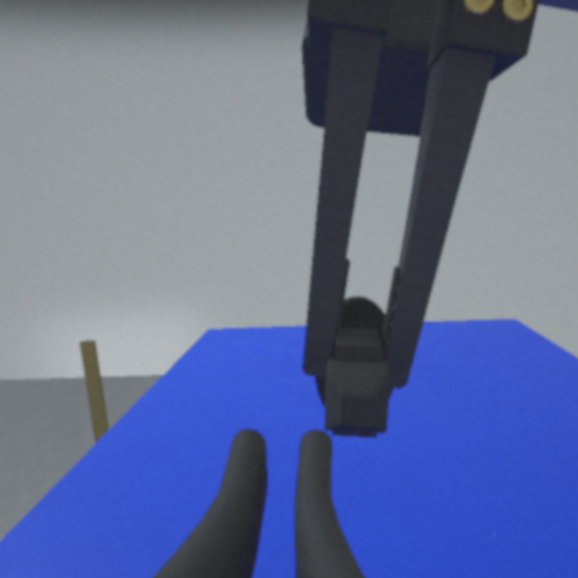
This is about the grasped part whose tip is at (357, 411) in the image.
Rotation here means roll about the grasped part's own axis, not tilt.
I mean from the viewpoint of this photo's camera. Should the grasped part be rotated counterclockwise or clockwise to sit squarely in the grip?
clockwise
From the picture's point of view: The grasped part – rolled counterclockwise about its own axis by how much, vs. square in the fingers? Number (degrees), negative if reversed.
6
